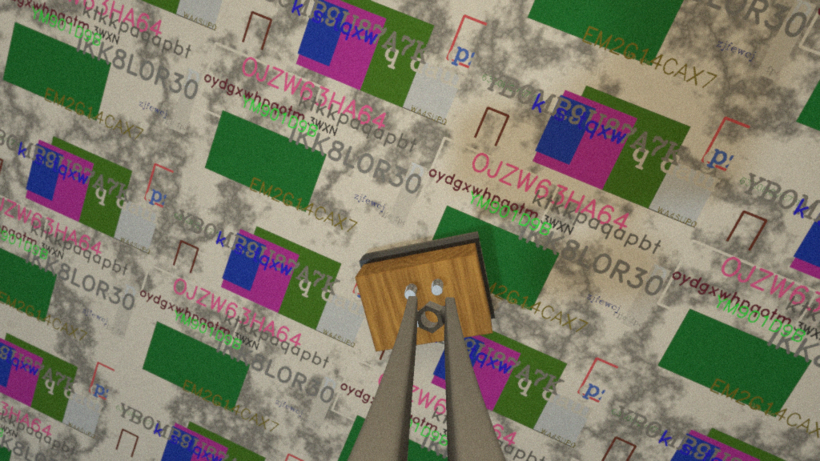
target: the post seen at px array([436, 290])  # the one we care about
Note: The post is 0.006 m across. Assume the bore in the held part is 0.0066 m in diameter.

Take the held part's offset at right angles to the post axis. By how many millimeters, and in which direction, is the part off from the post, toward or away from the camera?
14.2 mm toward the camera
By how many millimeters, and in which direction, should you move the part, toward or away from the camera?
14.2 mm away from the camera
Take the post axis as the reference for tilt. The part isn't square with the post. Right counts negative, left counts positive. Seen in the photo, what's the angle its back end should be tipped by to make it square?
-13.8°
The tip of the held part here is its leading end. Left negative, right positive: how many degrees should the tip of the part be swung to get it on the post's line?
-13.8°
